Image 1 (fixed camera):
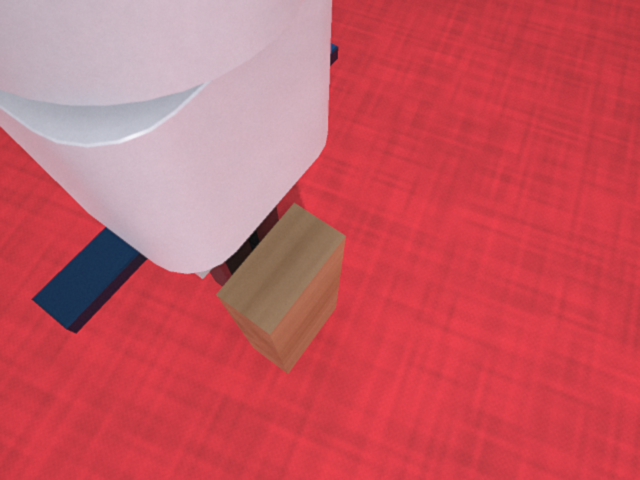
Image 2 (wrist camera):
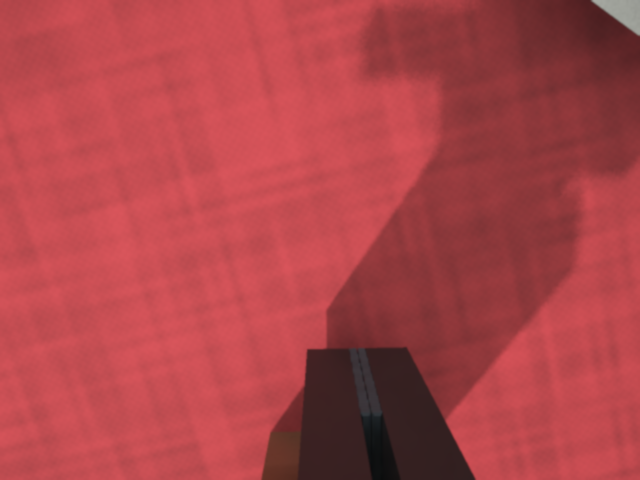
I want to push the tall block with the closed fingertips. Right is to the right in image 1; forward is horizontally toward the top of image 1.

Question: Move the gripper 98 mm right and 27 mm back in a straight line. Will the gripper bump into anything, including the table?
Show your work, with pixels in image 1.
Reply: Path of the gripper's tip: [251, 270] to [461, 325]
Height above the table: 9 mm to 9 mm
After 9 mm, a finger hits the tall block at [227, 281].
Answer: Yes.
